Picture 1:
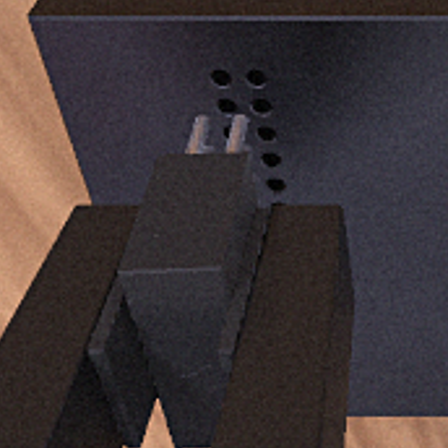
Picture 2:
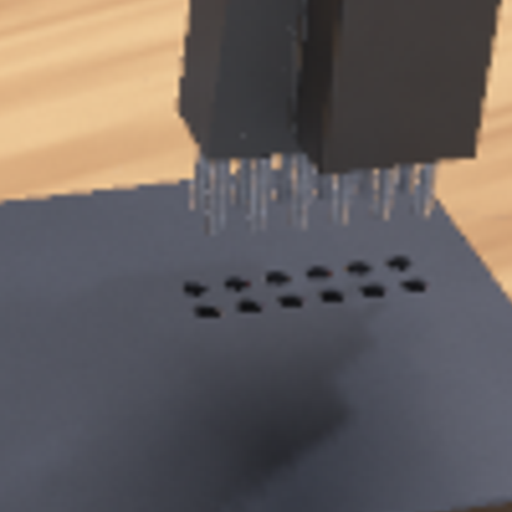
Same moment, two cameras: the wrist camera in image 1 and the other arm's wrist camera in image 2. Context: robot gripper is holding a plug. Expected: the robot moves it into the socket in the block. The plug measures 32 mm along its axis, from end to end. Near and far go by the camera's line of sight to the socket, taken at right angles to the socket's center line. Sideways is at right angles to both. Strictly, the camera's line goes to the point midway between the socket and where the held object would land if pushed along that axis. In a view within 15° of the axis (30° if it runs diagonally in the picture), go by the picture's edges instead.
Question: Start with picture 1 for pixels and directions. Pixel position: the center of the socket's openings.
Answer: (251, 148)
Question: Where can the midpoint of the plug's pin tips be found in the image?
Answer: (236, 192)
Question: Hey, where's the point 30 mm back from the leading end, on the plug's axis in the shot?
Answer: (199, 352)
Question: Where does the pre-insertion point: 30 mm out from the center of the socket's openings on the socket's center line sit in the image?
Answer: (207, 295)
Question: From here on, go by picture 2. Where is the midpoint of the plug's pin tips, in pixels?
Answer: (310, 209)
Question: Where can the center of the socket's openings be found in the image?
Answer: (304, 286)
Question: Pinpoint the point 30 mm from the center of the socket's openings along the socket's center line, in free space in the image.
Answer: (327, 53)
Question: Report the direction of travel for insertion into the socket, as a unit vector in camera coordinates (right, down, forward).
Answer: [-0.01, 0.77, 0.64]
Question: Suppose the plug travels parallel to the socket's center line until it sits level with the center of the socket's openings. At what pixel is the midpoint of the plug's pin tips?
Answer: (302, 285)
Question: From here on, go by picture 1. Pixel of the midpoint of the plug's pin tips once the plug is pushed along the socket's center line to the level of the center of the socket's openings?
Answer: (250, 148)
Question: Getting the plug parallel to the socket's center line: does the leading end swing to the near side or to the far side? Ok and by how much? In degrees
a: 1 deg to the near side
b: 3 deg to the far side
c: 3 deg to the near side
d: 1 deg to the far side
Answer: c
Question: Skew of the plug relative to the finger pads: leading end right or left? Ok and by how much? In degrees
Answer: left, 3 deg
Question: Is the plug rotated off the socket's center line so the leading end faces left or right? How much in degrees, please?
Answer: left, 2 deg
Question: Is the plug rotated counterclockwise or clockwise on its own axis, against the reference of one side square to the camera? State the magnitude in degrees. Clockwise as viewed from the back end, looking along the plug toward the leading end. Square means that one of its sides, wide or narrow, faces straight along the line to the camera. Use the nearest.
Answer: counterclockwise, 19 deg
